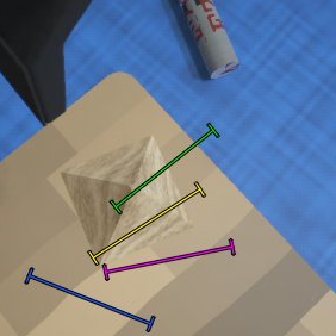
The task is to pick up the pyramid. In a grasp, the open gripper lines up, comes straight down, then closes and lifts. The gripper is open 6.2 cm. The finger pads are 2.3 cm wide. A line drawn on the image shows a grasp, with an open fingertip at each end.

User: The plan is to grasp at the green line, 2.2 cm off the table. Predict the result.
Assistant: A finger hits the pyramid on the way in.
